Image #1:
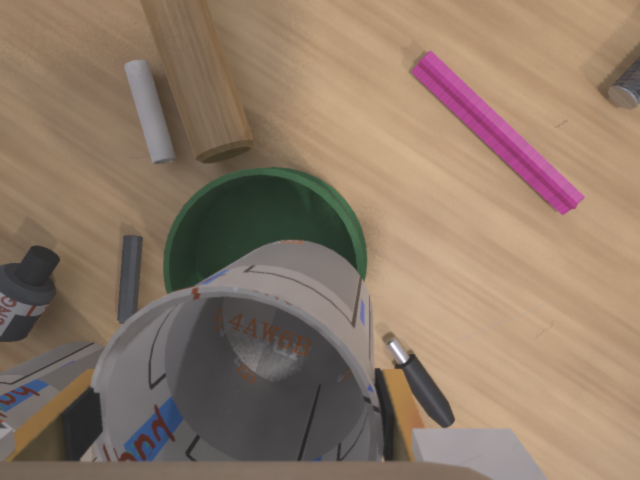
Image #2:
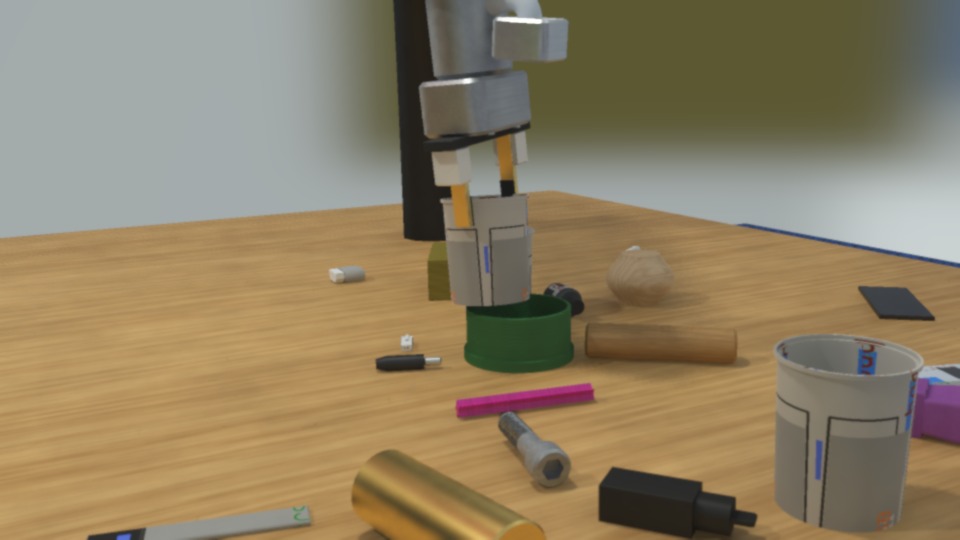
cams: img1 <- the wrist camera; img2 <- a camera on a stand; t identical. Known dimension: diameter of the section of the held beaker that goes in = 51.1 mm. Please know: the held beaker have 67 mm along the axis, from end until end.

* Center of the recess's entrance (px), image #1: (261, 270)
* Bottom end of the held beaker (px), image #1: (295, 316)
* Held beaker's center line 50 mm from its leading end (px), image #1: (254, 389)
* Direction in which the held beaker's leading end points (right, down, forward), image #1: [0.13, -0.18, 0.98]
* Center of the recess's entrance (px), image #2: (518, 305)
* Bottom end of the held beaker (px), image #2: (490, 299)
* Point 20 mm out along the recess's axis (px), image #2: (518, 275)
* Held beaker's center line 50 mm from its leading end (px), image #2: (486, 223)
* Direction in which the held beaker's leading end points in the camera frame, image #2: [0.06, 0.99, 0.12]
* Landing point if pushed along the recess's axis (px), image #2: (490, 307)
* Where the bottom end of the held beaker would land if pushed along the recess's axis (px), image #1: (297, 312)
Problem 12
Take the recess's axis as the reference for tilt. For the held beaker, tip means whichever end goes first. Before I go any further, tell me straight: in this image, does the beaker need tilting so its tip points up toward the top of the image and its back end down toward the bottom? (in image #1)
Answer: No
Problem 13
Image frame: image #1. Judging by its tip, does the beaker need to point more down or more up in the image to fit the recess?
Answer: down
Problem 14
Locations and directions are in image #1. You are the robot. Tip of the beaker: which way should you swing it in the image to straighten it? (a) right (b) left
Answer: b
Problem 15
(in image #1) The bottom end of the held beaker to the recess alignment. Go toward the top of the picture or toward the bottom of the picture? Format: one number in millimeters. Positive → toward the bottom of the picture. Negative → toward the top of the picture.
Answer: -14.2
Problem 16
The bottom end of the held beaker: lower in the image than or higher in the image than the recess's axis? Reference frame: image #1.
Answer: Lower
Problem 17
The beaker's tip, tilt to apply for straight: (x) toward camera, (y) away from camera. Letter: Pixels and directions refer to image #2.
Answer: y
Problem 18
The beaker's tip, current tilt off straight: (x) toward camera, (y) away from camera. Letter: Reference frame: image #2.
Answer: x
